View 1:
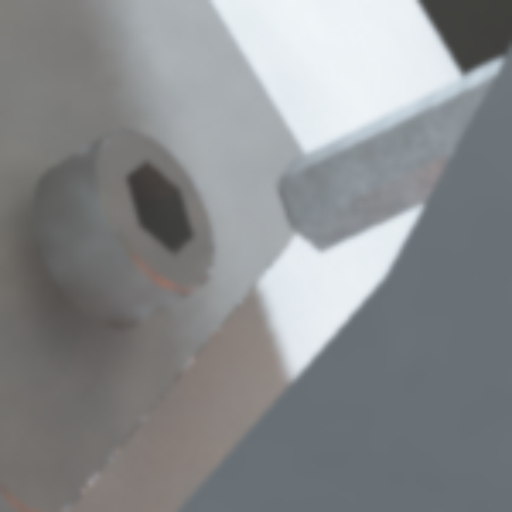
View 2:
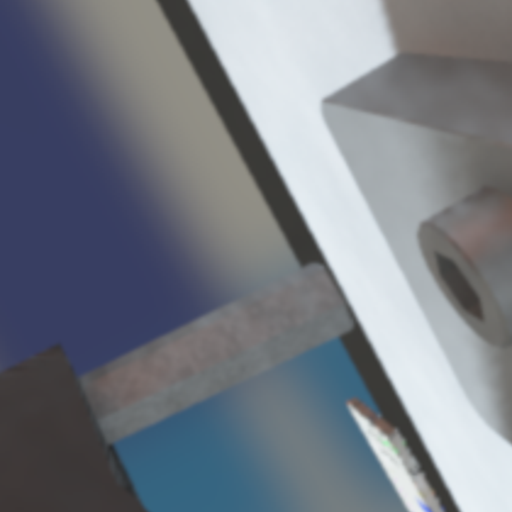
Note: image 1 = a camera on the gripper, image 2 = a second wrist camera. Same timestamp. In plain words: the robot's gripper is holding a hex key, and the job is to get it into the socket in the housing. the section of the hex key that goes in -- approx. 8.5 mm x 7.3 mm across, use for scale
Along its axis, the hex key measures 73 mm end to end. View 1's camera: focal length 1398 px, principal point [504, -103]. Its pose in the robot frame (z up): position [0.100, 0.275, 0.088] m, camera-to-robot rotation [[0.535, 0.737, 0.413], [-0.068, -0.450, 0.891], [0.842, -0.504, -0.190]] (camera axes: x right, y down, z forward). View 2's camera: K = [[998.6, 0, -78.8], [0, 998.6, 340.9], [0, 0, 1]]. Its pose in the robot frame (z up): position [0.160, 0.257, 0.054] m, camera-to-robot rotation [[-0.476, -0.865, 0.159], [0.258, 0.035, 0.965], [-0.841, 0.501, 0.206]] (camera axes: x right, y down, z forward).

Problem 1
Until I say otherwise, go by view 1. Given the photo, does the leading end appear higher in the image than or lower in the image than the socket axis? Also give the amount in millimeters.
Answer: 6.2 mm lower
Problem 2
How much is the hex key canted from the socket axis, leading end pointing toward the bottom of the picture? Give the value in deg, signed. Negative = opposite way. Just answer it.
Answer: -3.6
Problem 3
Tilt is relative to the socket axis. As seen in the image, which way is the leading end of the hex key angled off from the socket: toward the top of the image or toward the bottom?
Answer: top
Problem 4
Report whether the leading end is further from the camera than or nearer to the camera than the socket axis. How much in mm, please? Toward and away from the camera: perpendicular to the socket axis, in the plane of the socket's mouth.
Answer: 0.4 mm further
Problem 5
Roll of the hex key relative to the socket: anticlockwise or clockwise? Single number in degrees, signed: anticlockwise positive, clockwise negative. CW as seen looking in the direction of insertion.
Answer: +6.3
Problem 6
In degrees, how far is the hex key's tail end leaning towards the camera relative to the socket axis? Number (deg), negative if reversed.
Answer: -0.4
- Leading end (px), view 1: [301, 208]
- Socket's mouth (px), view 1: [160, 207]
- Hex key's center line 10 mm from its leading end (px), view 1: [400, 160]
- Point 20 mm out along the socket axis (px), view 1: [346, 99]
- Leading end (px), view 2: [336, 293]
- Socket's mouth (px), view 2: [459, 286]
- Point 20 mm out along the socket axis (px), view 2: [288, 378]
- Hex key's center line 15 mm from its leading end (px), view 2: [207, 355]
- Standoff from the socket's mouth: 11.4 mm
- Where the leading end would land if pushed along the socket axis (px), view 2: [436, 238]
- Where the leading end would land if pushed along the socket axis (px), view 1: [196, 268]
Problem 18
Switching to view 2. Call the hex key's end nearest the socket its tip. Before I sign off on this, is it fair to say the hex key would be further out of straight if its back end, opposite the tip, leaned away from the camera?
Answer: No
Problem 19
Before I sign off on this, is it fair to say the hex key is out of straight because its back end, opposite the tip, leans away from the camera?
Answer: No
